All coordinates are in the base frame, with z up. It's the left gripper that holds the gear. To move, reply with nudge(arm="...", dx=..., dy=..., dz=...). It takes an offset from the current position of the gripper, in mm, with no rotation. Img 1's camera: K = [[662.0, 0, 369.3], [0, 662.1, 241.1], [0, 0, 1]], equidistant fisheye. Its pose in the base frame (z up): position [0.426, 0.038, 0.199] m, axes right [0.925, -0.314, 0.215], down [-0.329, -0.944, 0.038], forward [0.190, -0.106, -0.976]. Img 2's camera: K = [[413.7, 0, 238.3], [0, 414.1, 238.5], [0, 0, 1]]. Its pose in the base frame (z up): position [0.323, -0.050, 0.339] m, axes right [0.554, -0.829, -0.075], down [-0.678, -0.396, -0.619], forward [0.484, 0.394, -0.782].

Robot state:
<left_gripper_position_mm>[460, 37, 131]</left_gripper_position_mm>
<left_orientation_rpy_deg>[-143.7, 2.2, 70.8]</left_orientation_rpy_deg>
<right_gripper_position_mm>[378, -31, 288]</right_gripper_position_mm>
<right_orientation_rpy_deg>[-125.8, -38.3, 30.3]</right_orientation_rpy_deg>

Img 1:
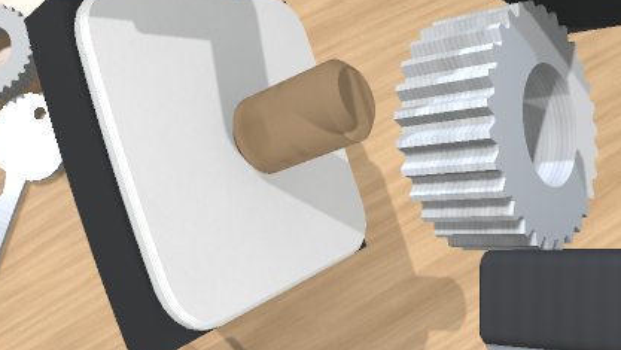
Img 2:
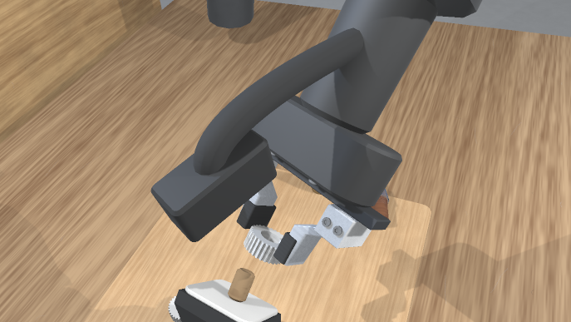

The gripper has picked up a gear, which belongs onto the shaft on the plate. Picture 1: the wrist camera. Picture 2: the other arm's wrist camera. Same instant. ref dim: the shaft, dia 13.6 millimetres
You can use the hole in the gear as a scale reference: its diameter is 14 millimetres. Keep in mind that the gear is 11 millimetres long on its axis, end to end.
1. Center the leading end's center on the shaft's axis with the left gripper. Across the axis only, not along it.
nudge(arm="left", dx=9, dy=11, dz=-10)
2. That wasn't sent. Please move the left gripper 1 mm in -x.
nudge(arm="left", dx=-1, dy=0, dz=0)
